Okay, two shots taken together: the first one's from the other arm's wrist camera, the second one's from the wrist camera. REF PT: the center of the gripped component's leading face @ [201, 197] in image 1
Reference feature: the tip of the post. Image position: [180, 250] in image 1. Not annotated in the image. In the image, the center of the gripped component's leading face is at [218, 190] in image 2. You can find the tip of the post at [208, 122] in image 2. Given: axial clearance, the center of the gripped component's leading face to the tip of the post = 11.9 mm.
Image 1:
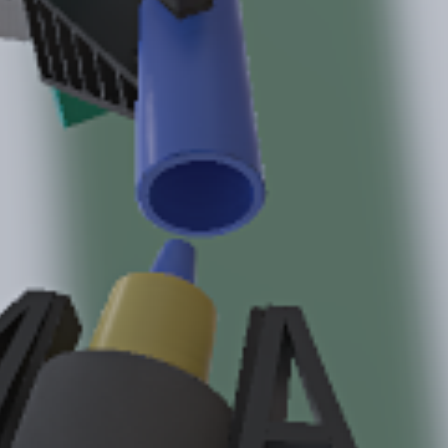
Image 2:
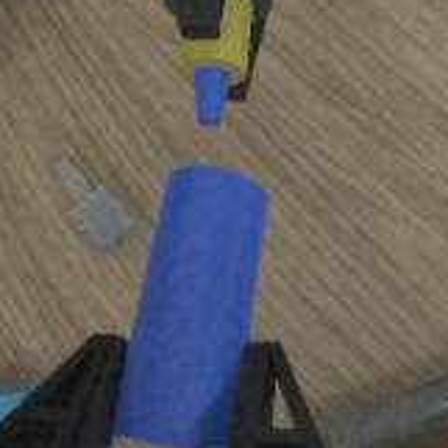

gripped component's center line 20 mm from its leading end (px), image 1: [194, 98]
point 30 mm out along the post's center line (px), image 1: [222, 104]
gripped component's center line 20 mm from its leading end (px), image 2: [195, 306]
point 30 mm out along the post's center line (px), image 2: [203, 300]
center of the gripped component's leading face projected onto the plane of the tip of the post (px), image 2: [220, 122]
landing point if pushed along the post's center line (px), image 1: [183, 262]
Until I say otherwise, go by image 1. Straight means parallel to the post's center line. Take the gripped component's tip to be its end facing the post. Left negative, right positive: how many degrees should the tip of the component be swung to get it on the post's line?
-14°
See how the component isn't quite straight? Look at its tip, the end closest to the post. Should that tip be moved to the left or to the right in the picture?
Left
